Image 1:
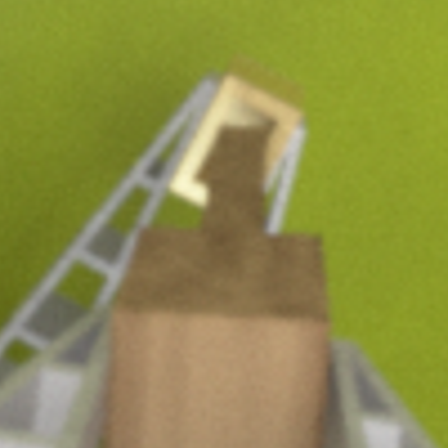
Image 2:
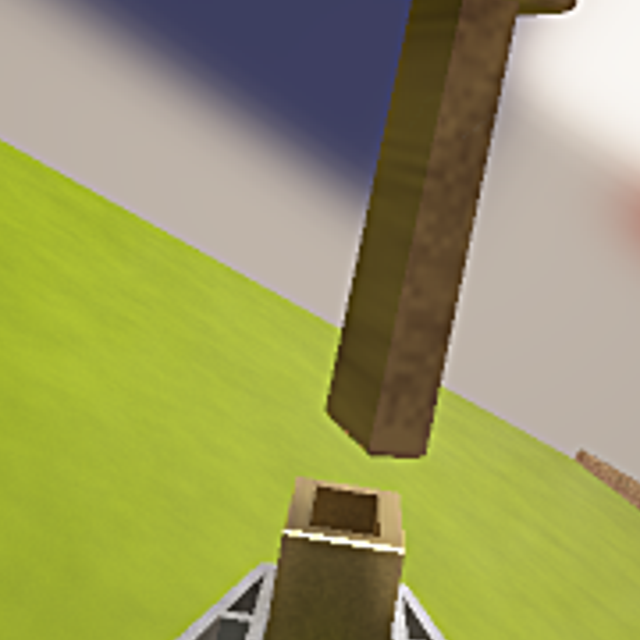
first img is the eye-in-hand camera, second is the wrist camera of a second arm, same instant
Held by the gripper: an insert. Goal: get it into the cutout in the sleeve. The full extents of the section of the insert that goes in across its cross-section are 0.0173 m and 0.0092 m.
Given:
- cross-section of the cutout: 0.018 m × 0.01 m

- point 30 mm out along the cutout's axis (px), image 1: (224, 190)
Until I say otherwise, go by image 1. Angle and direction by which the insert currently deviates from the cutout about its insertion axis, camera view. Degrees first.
24.1° counterclockwise
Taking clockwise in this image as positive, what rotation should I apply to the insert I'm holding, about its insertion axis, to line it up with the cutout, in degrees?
+24.1°
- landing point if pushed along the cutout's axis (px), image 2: (359, 512)
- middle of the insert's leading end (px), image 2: (371, 438)
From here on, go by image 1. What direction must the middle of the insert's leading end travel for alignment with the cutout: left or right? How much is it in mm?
left, 1.7 mm
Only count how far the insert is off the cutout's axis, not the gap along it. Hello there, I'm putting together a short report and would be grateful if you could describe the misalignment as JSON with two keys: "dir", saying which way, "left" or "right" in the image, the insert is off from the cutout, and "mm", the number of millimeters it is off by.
{"dir": "right", "mm": 1.7}
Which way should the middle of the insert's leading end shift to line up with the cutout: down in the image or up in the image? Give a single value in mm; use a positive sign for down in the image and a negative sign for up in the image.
-1.2
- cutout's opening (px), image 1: (235, 150)
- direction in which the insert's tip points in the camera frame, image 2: [-0.21, 0.98, -0.05]
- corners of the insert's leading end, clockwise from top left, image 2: (331, 419), (373, 423), (415, 459), (370, 456)
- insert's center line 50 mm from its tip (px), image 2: (440, 111)
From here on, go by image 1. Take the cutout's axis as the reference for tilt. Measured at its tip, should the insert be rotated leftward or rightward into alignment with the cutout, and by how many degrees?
Rightward, 1.6°
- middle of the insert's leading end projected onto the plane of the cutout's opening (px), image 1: (244, 156)
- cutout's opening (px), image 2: (346, 509)
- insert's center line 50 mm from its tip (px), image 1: (230, 270)
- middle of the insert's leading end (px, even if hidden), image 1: (240, 170)
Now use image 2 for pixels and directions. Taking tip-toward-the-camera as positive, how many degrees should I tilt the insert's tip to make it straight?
1.5 degrees
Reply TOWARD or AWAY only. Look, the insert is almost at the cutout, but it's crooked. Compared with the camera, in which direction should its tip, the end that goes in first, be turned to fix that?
TOWARD
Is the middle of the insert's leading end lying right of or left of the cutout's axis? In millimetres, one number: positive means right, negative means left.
2.1
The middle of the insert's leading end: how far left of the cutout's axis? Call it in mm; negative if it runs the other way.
-2.1
